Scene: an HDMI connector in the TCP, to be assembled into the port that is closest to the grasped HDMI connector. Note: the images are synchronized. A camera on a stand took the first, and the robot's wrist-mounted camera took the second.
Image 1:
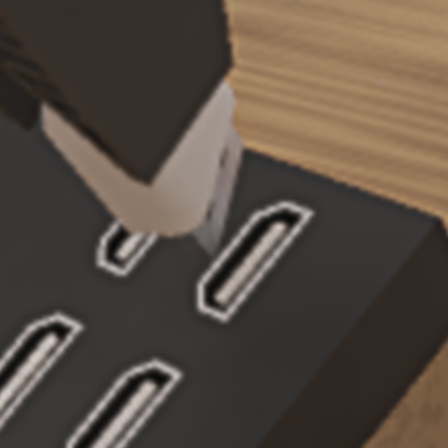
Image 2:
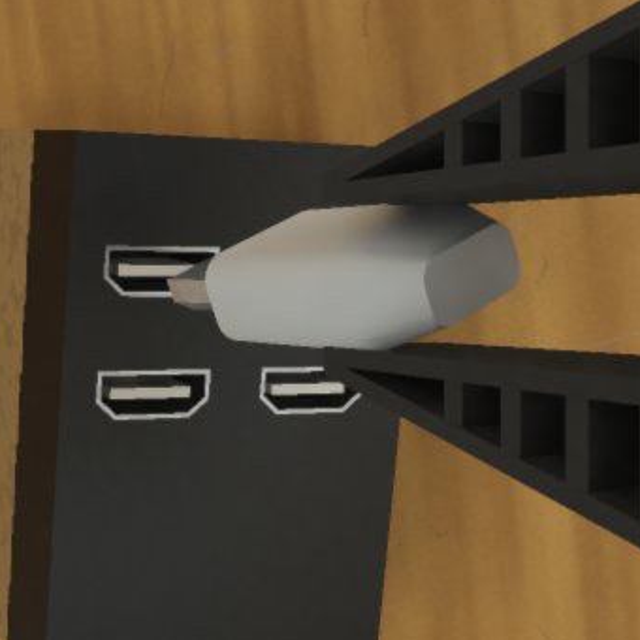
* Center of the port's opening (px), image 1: [248, 257]

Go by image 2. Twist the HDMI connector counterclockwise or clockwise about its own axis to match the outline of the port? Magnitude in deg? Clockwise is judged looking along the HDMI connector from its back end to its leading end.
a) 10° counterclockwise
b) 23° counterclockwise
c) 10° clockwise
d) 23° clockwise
d
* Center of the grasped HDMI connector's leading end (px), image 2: [218, 274]

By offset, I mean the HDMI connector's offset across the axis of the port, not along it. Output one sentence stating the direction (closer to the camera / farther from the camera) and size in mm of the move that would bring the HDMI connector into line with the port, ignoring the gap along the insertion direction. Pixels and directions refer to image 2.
Move it 0.8 mm closer to the camera.

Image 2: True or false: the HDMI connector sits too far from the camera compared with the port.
True
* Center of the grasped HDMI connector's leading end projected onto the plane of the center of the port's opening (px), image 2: [170, 262]
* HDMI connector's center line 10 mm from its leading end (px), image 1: [175, 155]
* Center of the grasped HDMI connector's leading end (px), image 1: [210, 202]
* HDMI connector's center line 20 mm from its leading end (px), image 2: [347, 274]

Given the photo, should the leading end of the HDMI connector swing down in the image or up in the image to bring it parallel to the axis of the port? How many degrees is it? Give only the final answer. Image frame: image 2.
9° up
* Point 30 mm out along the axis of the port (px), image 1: [139, 78]
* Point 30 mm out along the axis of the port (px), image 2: [302, 310]
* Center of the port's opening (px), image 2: [162, 271]

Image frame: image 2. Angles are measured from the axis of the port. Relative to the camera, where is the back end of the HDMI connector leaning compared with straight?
Away from the camera
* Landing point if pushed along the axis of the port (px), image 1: [250, 268]
